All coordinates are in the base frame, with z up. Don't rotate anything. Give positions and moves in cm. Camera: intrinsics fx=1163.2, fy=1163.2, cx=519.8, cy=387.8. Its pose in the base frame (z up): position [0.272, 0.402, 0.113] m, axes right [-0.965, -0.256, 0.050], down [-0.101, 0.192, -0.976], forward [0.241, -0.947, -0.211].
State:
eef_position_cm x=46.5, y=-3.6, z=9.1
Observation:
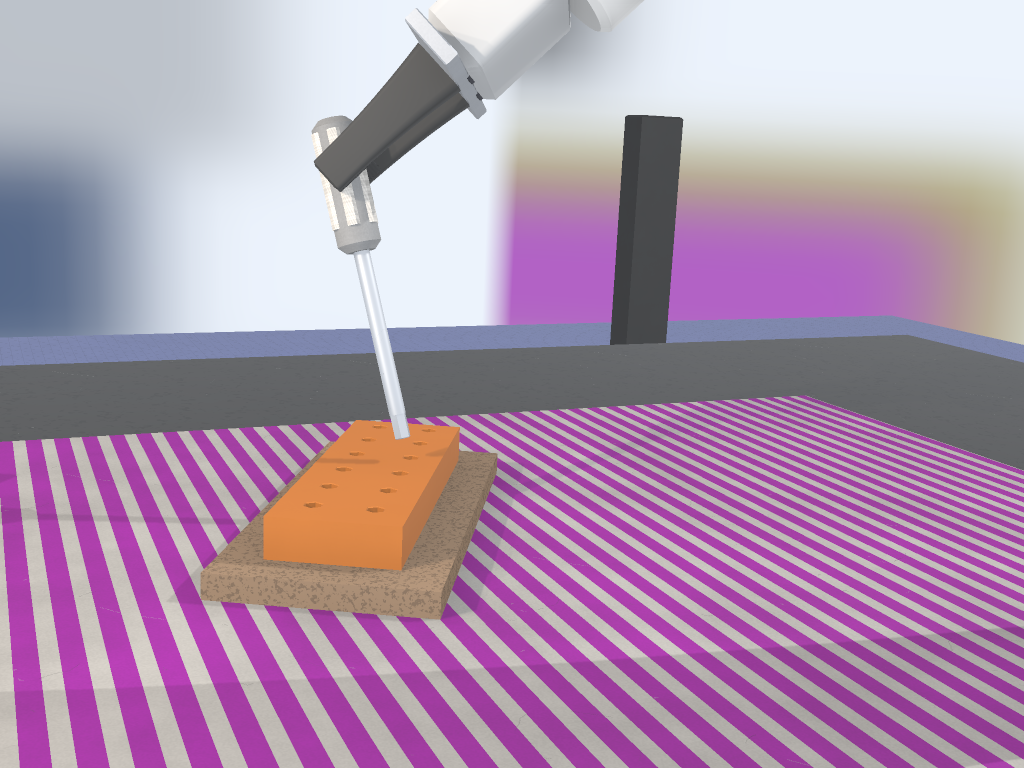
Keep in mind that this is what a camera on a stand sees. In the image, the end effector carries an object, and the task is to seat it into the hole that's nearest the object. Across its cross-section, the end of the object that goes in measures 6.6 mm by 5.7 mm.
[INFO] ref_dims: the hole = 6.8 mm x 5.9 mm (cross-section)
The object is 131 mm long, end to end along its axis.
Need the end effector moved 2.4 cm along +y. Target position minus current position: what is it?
x=0.0, y=2.4, z=0.0
